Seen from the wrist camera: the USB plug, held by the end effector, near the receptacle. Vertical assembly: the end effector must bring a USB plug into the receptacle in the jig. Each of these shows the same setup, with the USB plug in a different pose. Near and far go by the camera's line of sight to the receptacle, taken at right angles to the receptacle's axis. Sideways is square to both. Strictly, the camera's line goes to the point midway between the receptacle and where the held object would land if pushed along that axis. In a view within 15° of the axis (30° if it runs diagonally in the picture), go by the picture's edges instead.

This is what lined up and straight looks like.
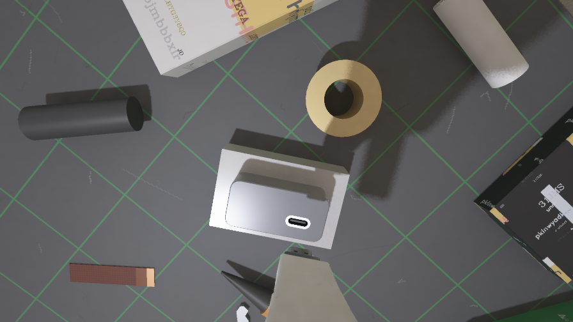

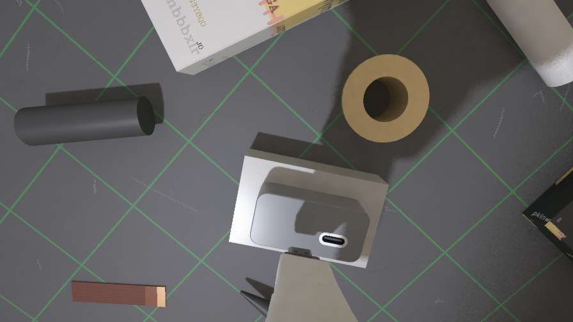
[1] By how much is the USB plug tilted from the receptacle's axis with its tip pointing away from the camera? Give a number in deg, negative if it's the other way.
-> 0

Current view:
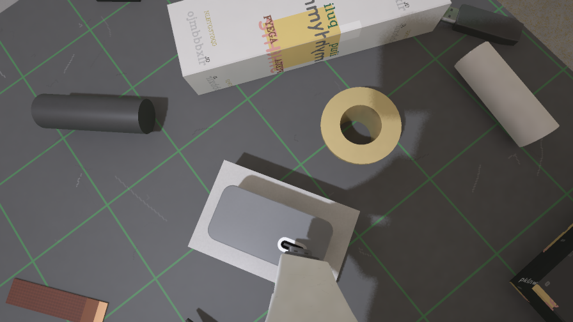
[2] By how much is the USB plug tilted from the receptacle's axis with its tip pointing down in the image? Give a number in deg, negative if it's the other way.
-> -22
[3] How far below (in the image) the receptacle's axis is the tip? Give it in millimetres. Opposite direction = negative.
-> 1

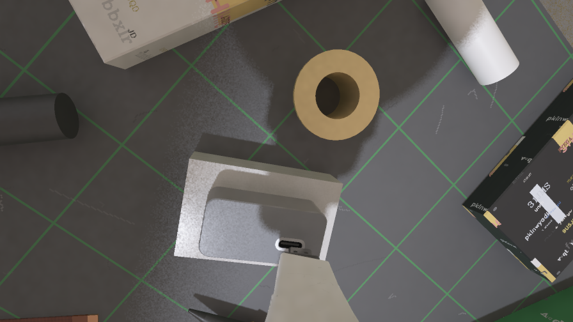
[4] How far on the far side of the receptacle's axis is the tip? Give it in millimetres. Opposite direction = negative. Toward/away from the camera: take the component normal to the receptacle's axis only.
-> 3

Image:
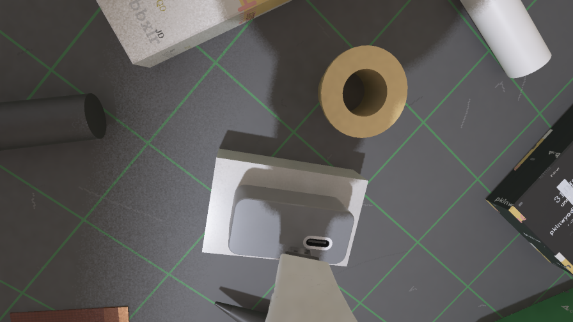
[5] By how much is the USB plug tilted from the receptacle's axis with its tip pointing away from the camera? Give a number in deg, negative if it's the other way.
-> 5

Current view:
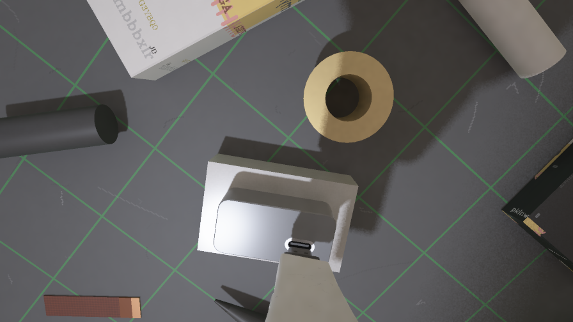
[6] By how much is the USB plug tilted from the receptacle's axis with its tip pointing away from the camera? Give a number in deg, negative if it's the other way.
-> 0
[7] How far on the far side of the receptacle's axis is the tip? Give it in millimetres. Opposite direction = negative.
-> 0

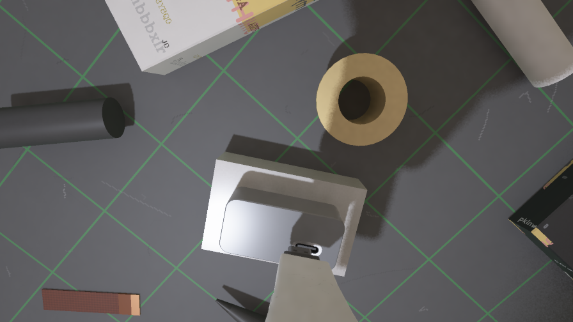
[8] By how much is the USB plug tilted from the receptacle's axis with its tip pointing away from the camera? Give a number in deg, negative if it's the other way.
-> -1
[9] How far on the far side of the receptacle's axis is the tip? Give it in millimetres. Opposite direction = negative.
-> -1

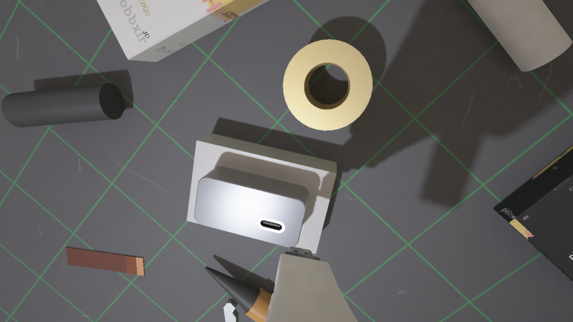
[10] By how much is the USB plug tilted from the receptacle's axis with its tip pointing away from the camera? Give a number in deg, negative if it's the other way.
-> 6
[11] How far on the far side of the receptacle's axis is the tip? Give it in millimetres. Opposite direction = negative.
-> 0
